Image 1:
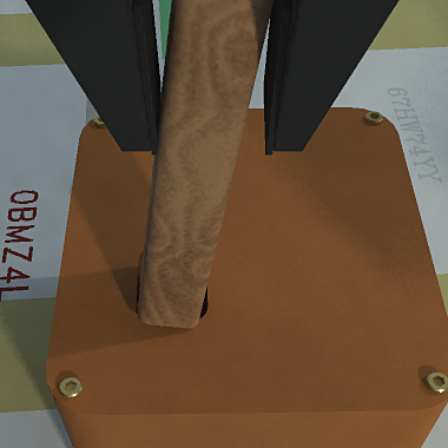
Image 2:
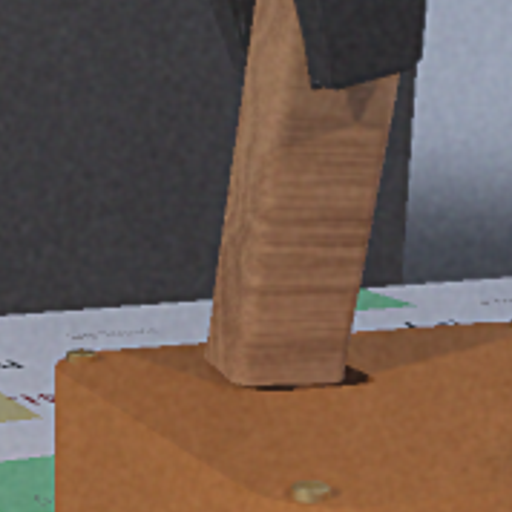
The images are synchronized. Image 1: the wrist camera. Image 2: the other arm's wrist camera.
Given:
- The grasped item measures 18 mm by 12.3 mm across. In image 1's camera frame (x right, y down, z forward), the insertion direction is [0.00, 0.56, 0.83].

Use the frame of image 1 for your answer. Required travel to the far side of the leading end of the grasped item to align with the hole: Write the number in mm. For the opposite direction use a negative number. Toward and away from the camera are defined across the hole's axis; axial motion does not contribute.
3.7
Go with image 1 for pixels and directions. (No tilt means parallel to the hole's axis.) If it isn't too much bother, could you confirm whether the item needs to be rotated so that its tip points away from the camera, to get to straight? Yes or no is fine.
Yes
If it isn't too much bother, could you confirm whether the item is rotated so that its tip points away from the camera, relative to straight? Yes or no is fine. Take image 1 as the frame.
No
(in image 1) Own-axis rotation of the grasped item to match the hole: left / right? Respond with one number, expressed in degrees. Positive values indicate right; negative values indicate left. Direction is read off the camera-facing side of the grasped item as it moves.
1
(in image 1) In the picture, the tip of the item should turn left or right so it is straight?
right
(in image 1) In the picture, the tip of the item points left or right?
left
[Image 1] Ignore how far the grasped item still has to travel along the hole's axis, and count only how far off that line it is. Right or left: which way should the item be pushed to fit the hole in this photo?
It should be pushed to the right.
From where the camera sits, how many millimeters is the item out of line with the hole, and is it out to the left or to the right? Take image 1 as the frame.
0.7 mm, to the left
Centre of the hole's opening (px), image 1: [172, 282]
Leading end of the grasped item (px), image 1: [169, 292]
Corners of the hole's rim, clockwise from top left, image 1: [139, 246], [206, 246], [208, 321], [134, 322]
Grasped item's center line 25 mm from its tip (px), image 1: [185, 198]
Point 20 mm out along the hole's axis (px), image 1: [166, 213]
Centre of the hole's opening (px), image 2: [297, 375]
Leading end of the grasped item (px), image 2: [273, 367]
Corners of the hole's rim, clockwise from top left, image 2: [211, 369], [334, 359], [385, 382], [258, 393]
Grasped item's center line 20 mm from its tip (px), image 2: [296, 230]
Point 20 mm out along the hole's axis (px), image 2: [304, 235]
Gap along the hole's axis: 1.4 mm
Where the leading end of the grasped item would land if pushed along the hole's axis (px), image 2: [273, 377]
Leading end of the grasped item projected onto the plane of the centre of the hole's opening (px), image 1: [170, 296]
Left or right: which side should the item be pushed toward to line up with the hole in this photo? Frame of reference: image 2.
right
